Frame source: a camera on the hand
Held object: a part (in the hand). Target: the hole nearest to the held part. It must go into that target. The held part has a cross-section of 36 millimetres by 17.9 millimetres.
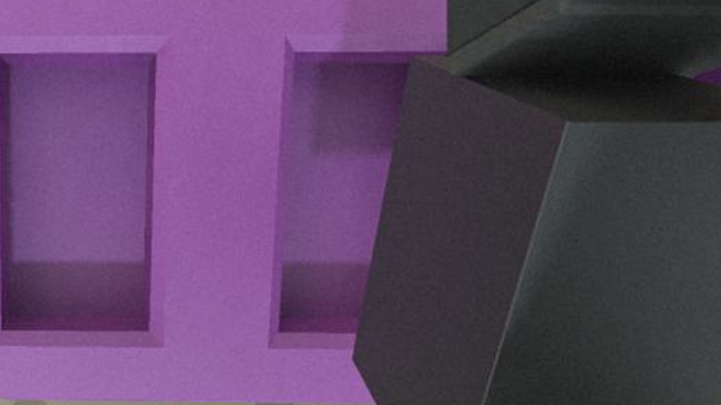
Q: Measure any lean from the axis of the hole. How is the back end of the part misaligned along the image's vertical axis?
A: Tilted down

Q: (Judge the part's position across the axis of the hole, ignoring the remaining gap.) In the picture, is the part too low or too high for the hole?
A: It's too low in the picture.

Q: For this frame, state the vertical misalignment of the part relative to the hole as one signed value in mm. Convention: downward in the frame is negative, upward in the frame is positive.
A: -1.8 mm

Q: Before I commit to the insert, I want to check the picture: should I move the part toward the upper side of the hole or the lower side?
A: Move it toward the upper side in the picture.

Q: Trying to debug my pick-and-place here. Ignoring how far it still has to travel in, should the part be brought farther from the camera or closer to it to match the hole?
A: Closer

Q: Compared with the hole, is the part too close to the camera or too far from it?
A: Too far

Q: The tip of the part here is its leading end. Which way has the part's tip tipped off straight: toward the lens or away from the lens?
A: Away from the lens, by 2°.

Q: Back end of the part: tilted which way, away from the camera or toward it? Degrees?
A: Toward the camera, 2°
